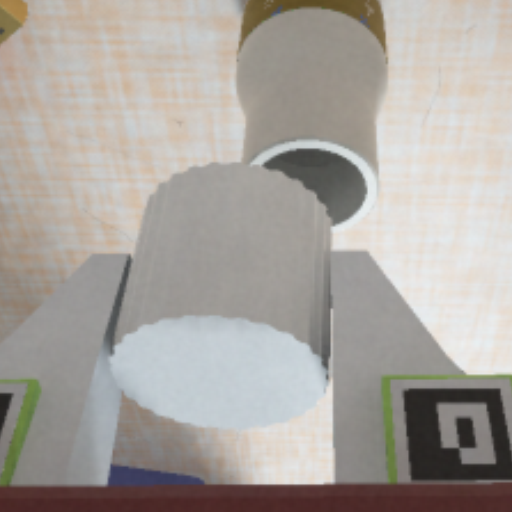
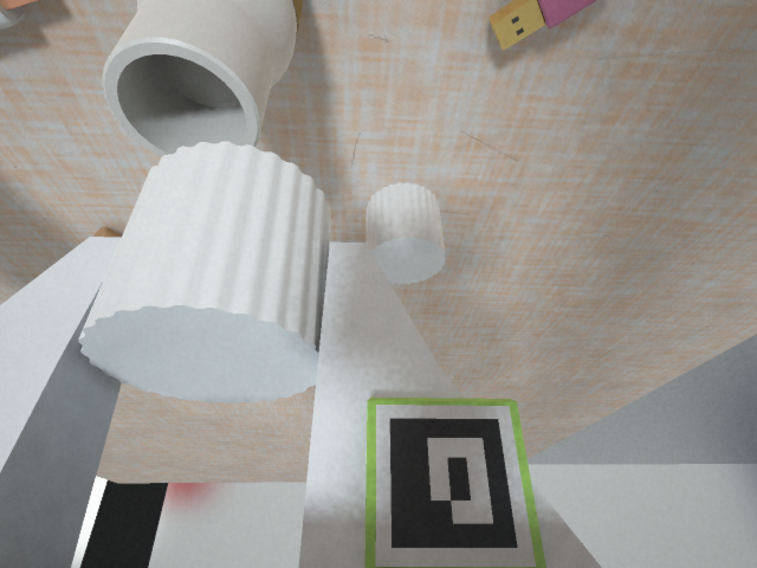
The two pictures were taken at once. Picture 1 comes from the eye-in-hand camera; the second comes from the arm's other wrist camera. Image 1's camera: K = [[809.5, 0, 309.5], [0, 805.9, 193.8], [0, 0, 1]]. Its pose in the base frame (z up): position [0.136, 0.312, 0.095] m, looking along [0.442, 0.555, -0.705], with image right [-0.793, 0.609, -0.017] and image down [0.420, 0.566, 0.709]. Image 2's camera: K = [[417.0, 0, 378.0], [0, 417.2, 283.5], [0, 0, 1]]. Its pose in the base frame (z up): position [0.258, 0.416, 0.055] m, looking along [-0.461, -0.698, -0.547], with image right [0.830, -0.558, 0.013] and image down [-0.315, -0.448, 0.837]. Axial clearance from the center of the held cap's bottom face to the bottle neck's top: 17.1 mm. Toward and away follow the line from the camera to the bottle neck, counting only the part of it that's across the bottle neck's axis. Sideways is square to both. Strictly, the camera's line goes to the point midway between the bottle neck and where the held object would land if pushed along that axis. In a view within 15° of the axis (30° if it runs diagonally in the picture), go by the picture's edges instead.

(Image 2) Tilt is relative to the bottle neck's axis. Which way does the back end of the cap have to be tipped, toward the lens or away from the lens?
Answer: Away from the lens

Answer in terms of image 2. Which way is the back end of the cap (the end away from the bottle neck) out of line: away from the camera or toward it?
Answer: Toward it

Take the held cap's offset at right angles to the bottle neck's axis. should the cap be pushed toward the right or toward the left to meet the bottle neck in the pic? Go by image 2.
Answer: toward the left

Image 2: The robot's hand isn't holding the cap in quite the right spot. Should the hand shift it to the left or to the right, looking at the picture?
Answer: It should shift it to the left.

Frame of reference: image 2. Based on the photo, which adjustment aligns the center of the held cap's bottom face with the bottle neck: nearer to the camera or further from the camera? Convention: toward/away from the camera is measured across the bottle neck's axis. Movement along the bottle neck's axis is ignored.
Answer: Nearer

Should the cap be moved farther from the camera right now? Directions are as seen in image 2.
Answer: No

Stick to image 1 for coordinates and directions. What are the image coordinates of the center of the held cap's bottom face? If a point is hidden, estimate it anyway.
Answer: (238, 228)

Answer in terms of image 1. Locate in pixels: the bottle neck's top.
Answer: (309, 191)

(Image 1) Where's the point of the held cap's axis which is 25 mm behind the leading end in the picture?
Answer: (221, 358)

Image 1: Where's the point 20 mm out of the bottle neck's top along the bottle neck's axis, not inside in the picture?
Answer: (307, 273)

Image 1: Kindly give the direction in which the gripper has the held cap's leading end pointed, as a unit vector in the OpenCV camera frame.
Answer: [0.03, -0.73, 0.68]

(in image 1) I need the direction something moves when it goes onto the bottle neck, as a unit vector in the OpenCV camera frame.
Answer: [0.02, -0.71, 0.70]

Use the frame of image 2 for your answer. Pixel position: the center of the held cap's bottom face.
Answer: (242, 216)

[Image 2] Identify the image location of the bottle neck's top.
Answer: (184, 114)

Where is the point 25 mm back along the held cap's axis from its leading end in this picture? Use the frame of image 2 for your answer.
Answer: (216, 344)

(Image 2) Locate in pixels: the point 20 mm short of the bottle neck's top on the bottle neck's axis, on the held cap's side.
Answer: (154, 193)

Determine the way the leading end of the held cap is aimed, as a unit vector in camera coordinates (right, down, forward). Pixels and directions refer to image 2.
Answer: [-0.03, -0.82, 0.57]

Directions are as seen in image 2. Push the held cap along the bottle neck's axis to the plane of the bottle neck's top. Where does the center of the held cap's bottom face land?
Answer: (256, 152)

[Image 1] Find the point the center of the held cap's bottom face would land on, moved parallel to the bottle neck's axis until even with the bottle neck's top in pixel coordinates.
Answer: (245, 159)
